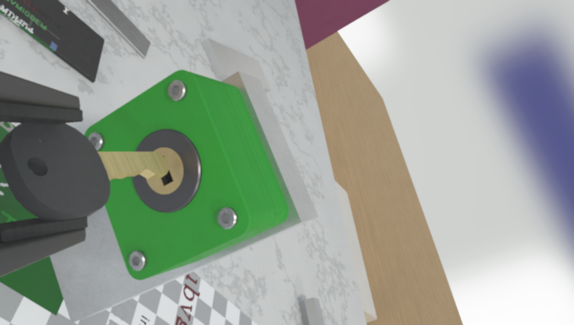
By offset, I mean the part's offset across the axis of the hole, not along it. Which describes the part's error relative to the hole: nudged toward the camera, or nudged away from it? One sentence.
It's nudged toward the camera.
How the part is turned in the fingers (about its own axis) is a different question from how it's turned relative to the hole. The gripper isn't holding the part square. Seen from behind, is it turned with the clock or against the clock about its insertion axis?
It's turned against the clock.
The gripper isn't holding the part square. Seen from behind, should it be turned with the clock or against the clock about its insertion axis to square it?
It should be turned with the clock.
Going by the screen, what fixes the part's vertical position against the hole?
Bring it lower
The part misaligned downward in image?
No
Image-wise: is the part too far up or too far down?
Too far up
